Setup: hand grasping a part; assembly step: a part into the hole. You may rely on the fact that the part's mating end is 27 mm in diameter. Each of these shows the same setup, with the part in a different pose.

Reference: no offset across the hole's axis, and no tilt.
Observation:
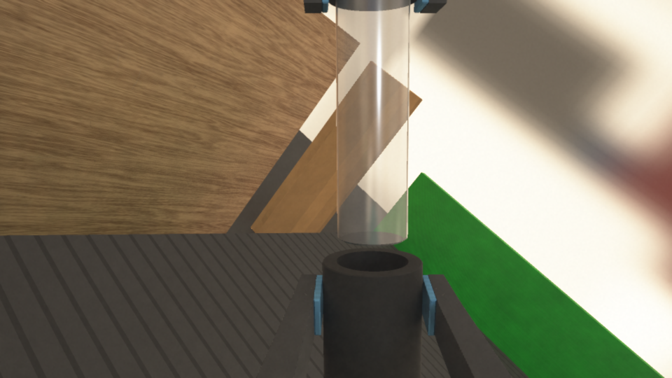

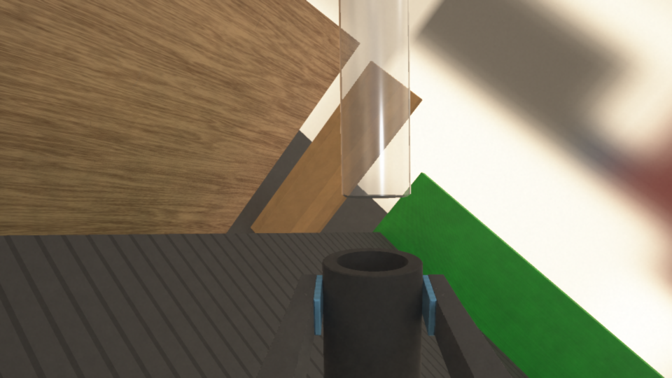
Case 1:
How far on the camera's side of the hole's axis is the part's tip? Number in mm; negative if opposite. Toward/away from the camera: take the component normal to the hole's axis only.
-5
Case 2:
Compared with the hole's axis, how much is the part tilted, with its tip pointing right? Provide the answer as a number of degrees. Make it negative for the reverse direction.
+0.9

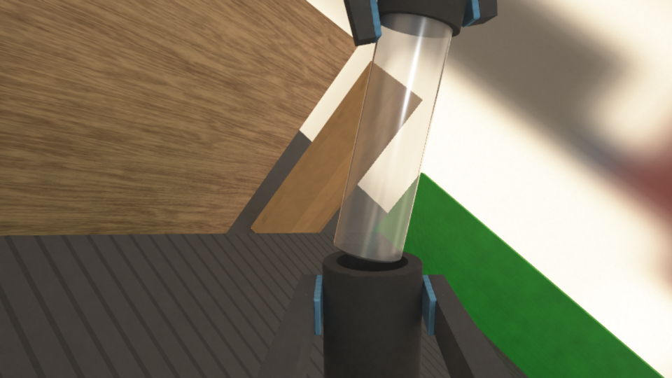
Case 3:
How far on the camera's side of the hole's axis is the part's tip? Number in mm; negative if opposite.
-2
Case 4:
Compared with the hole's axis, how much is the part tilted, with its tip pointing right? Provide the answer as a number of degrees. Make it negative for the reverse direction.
-12.0

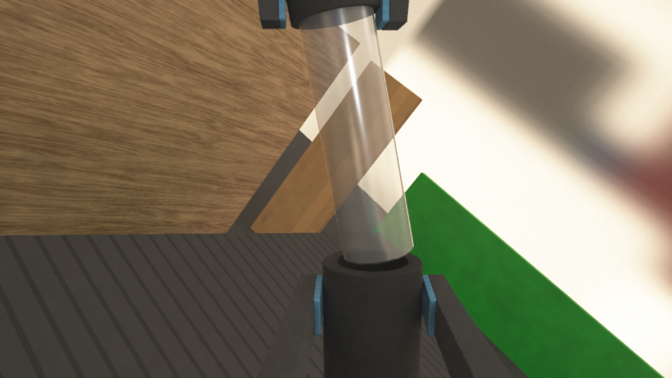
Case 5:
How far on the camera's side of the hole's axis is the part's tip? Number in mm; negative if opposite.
+2
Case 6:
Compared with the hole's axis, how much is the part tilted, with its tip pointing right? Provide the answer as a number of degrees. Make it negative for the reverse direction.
+10.2

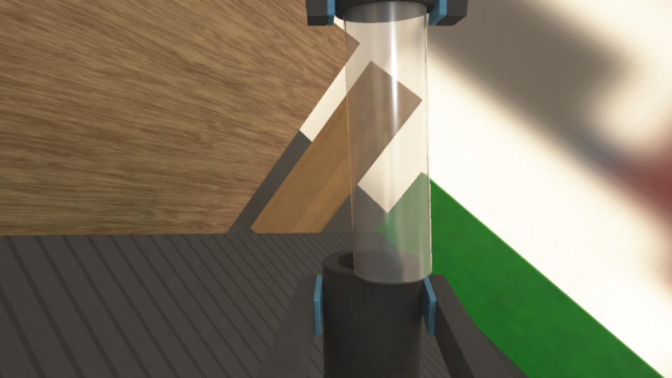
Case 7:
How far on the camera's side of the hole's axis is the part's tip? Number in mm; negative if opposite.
+17
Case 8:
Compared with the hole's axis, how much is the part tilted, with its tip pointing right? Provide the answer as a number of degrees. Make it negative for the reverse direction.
+2.2

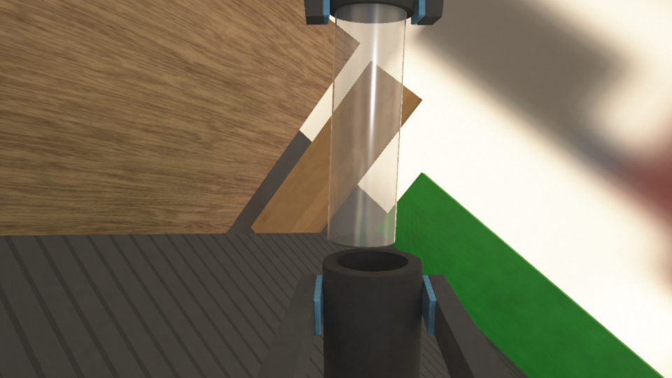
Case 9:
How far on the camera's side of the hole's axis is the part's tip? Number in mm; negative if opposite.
-6
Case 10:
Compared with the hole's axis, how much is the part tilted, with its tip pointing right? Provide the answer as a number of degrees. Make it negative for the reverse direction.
-2.5

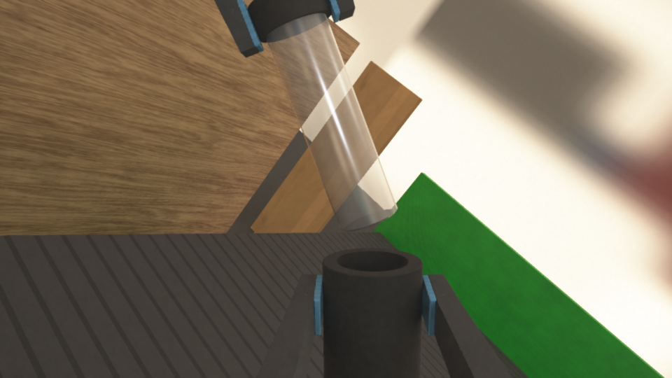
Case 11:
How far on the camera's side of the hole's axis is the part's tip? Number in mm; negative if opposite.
-27
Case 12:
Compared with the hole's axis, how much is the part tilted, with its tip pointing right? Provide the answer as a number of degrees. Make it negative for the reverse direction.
+20.4

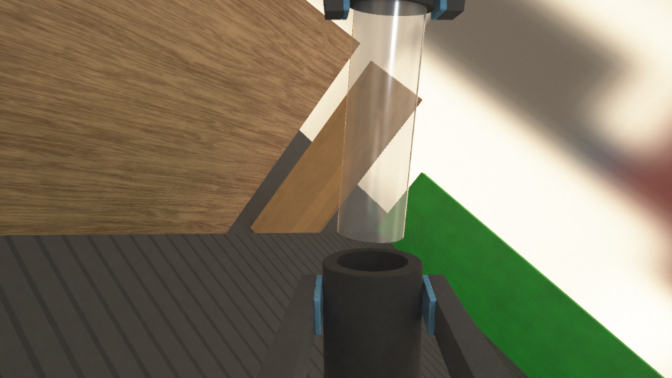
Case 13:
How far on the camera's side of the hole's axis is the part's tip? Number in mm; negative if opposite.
-9
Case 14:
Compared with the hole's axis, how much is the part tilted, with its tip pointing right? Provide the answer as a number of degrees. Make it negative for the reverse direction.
-4.8
